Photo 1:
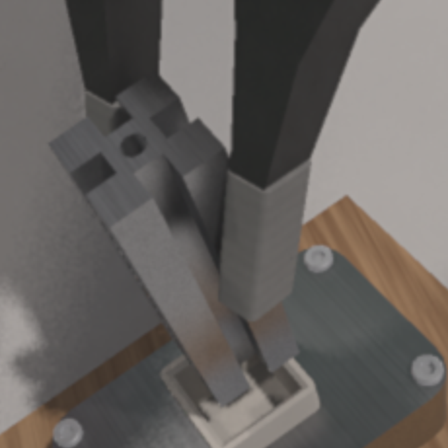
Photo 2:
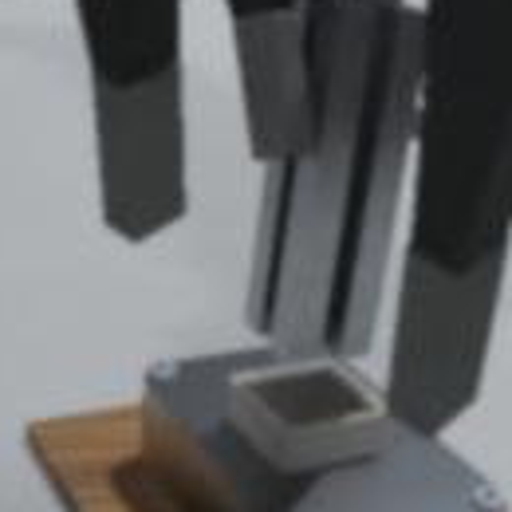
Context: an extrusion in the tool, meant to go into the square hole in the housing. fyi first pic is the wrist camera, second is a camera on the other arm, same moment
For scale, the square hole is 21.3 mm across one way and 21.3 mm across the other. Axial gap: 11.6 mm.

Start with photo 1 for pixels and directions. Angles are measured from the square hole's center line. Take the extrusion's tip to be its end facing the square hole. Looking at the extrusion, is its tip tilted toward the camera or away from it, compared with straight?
away

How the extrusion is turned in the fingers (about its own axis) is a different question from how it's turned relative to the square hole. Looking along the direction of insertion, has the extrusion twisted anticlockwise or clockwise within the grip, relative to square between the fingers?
clockwise

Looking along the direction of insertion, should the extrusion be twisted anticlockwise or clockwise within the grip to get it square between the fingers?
anticlockwise

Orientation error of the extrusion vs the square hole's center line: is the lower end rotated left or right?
right

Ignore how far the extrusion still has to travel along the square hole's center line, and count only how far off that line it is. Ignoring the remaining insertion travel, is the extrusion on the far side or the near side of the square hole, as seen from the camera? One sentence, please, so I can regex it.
It is on the far side.

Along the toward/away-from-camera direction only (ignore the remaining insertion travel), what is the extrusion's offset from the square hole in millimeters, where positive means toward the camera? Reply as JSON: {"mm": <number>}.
{"mm": -1.2}

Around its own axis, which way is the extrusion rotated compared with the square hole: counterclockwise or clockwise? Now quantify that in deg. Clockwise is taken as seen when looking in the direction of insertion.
clockwise, 1°

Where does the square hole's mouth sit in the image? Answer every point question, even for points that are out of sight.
[235, 379]

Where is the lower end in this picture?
[234, 346]

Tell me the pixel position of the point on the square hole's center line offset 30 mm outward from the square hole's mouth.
[204, 312]

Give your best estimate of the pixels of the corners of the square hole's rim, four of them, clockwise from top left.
[172, 373], [247, 321], [301, 385], [222, 442]

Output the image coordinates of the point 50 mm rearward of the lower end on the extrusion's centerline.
[173, 224]

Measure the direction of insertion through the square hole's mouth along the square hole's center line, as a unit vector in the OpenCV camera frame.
[0.27, 0.52, 0.81]

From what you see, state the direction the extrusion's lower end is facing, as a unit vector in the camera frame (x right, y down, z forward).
[0.28, 0.46, 0.84]

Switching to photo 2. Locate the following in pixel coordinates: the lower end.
[305, 338]

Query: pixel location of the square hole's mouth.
[310, 393]

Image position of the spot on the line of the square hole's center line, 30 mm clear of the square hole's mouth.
[322, 262]

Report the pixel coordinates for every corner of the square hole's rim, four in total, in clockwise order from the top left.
[243, 379], [328, 364], [378, 407], [289, 424]

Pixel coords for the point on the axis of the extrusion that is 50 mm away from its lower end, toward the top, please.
[343, 110]

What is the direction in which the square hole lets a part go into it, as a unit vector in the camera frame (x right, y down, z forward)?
[-0.06, 0.90, 0.44]

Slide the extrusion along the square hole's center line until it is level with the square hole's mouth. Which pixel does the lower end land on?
[301, 387]

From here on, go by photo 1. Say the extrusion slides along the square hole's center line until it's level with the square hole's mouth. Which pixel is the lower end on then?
[244, 370]

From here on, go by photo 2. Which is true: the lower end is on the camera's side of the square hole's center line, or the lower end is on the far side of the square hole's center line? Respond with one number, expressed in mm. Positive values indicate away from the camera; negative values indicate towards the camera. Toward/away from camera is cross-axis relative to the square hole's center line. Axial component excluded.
2.3

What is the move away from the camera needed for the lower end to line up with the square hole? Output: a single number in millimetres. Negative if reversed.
-2.3
